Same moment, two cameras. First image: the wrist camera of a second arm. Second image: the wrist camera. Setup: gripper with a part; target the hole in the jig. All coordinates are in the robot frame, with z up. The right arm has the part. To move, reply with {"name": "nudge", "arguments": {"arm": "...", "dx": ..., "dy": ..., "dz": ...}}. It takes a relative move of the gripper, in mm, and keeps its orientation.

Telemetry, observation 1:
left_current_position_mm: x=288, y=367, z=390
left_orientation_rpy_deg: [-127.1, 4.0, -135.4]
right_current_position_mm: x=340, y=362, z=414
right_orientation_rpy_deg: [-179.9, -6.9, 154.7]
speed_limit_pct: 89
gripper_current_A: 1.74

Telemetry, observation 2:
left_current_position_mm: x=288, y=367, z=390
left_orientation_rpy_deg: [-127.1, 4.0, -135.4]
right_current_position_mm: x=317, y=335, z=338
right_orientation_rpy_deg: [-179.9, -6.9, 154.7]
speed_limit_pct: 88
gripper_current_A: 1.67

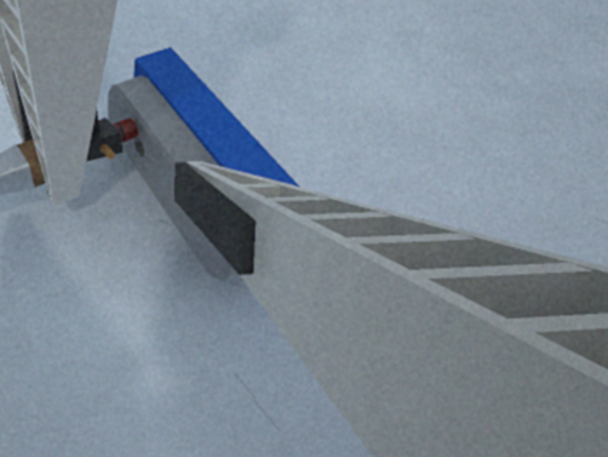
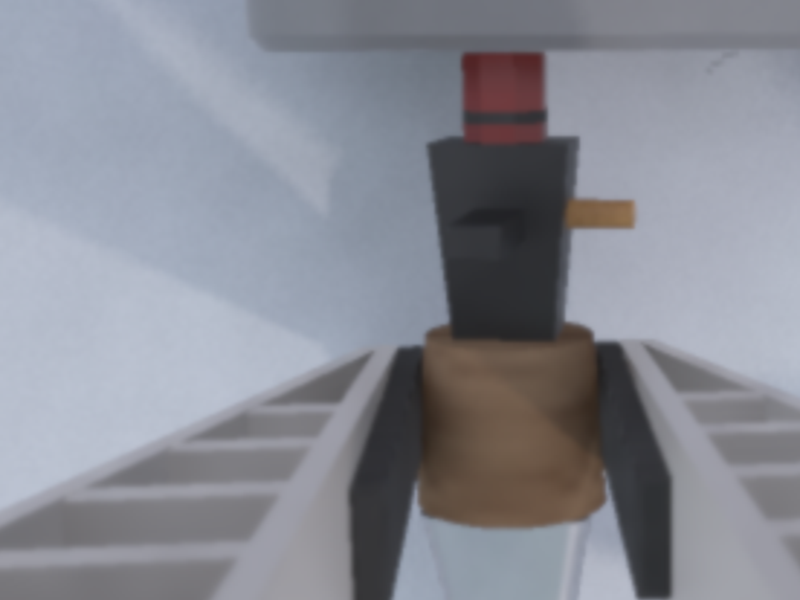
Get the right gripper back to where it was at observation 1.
{"name": "nudge", "arguments": {"arm": "right", "dx": 23, "dy": 27, "dz": 76}}
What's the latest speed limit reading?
88%
